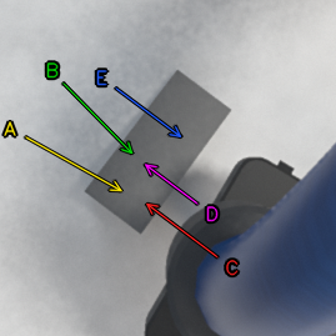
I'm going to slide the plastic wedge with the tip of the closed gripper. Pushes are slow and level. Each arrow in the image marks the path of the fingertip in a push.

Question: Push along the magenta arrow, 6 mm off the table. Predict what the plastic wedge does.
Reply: It slides along with almost no turn.

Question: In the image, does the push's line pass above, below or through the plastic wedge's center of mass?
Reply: Through it

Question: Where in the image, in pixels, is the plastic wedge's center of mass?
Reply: (147, 166)

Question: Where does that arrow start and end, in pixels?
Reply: From (197, 203) to (145, 165)
